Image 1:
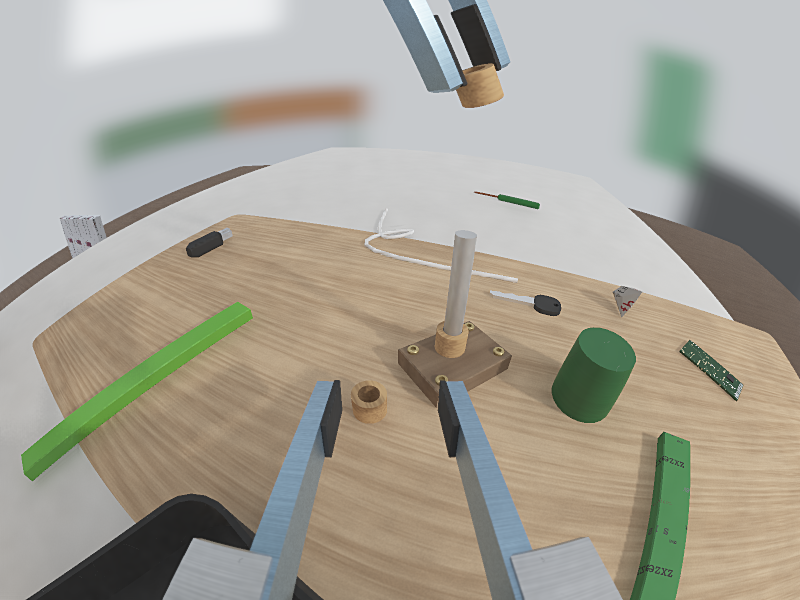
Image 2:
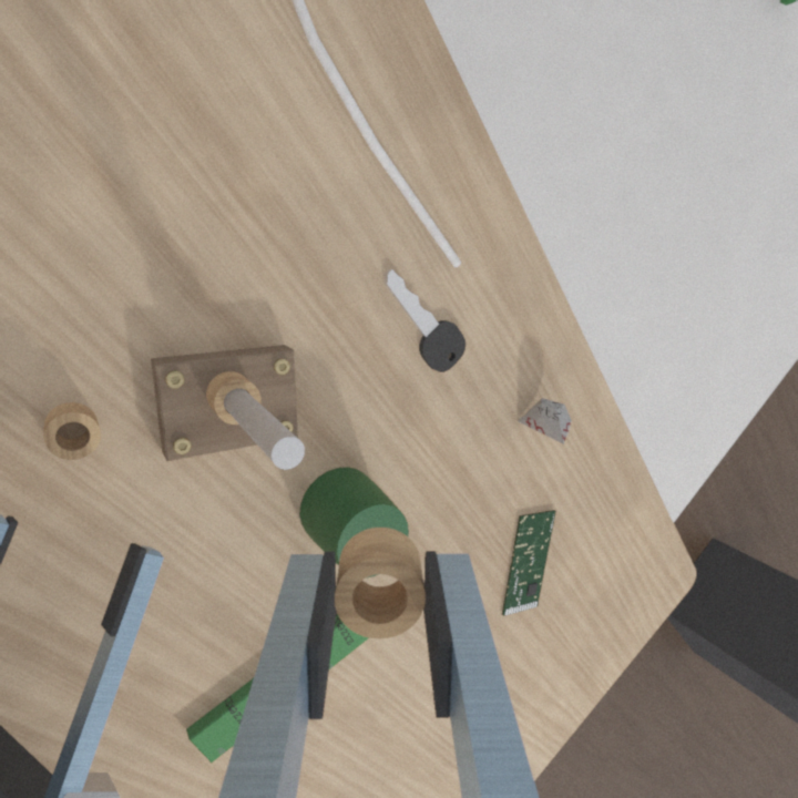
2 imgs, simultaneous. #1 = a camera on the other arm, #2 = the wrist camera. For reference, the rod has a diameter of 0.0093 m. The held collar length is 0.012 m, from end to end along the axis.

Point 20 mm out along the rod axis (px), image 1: (471, 187)

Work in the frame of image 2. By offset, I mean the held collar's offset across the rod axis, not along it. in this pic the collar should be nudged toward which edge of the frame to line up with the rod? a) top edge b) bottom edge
a

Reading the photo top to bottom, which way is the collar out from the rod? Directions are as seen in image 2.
Toward the bottom
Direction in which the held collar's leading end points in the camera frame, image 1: [0.41, 0.64, 0.65]

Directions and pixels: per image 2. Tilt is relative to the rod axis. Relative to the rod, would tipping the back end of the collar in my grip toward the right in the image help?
Yes

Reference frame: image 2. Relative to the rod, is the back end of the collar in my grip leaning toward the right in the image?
No
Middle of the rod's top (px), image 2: (288, 453)
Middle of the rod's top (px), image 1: (466, 234)
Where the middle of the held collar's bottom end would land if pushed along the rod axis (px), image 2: (286, 463)
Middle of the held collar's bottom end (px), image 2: (380, 564)
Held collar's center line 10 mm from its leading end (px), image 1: (473, 75)
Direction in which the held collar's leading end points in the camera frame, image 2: [-0.03, -0.24, 0.97]
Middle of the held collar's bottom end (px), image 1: (483, 100)
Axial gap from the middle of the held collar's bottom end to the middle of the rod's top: 0.055 m
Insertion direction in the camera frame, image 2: [-0.49, -0.27, 0.83]

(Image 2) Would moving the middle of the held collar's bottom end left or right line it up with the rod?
Right

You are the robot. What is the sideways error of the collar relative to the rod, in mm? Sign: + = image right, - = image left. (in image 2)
-1 mm
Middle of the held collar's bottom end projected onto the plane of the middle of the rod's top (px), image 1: (469, 237)
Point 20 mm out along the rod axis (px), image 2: (316, 481)

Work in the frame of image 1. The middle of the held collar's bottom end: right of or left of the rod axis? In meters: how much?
Right, 0.002 m

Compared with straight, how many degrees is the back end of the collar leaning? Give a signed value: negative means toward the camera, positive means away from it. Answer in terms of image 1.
-17.8°

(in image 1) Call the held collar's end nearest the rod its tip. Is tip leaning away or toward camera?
away
